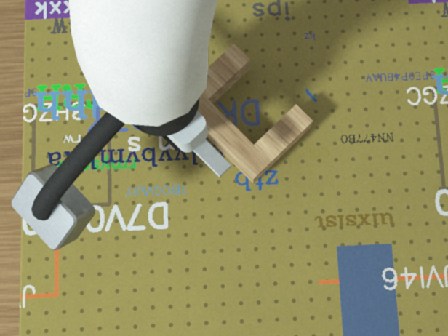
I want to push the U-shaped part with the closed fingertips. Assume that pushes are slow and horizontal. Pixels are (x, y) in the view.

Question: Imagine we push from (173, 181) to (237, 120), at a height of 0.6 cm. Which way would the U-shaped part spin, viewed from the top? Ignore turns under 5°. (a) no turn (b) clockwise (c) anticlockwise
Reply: a
